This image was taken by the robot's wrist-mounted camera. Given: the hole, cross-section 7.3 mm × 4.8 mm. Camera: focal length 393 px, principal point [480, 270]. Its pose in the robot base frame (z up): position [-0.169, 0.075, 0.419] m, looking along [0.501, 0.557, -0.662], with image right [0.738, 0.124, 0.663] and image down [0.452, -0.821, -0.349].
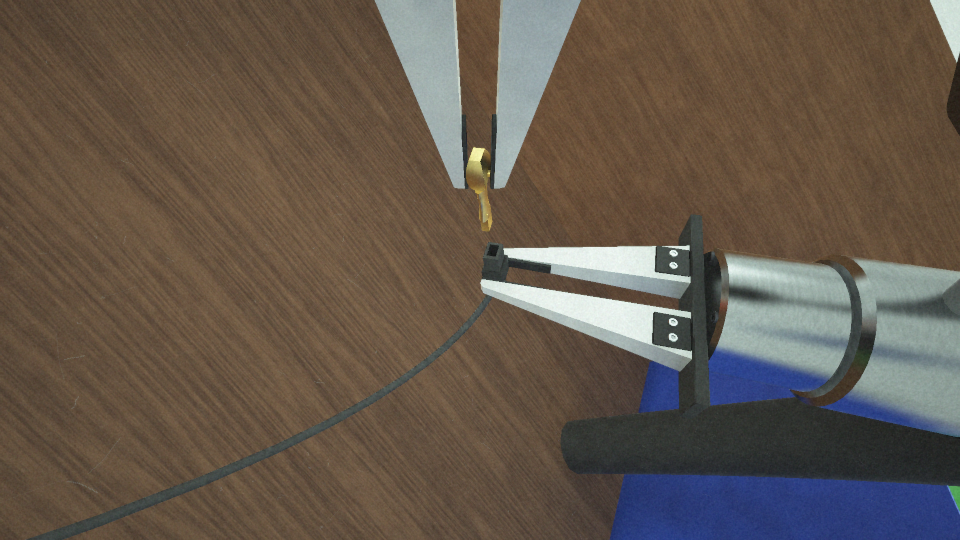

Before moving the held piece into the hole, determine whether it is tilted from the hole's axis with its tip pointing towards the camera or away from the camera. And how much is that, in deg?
away, 2 degrees
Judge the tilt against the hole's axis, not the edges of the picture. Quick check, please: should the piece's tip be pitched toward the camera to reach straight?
Yes
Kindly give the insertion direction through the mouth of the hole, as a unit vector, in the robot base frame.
[0.75, 0.00, -0.66]
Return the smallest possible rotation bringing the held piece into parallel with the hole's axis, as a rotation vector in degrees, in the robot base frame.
[-1, -1, -2]
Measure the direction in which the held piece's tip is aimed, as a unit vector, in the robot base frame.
[0.74, 0.04, -0.67]
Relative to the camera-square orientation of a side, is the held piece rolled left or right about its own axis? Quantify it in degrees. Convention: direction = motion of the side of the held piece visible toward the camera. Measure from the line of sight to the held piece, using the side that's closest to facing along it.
left, 20 degrees
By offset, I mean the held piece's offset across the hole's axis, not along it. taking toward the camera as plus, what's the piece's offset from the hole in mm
-4 mm
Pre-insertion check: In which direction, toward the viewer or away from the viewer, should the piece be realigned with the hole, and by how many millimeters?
Toward the viewer, 4 mm
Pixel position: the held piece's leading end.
[487, 226]
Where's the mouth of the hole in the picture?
[492, 250]
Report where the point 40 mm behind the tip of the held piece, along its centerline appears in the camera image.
[478, 166]
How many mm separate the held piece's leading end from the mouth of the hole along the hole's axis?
15 mm
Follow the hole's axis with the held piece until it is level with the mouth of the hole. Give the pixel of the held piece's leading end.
[489, 244]
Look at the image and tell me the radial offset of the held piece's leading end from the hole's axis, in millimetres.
4 mm
